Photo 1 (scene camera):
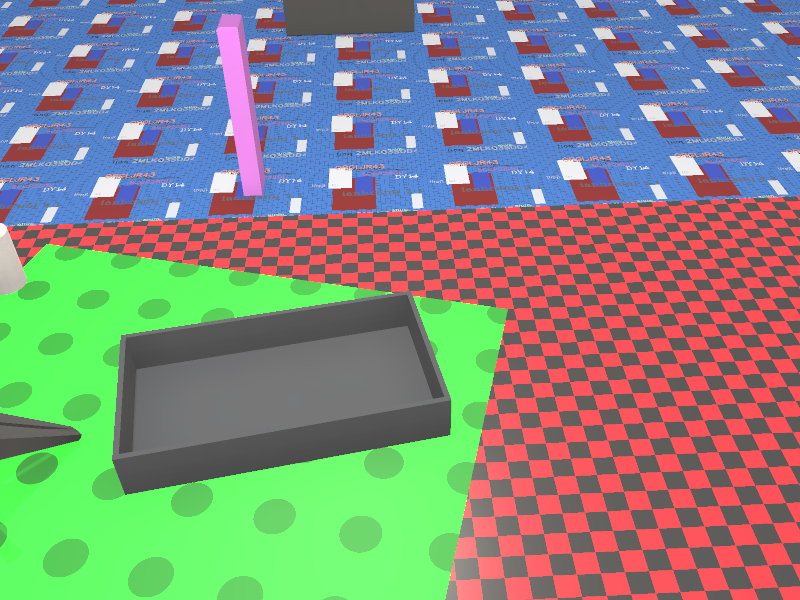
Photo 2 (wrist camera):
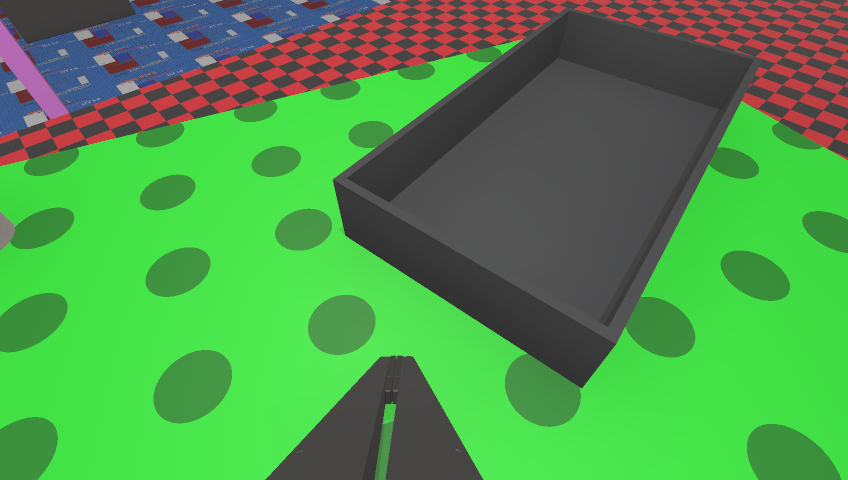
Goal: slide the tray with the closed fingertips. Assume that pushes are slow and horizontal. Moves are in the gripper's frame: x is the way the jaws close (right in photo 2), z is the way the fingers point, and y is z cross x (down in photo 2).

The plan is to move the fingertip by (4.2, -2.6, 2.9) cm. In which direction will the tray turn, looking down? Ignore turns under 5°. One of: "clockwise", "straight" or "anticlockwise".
straight
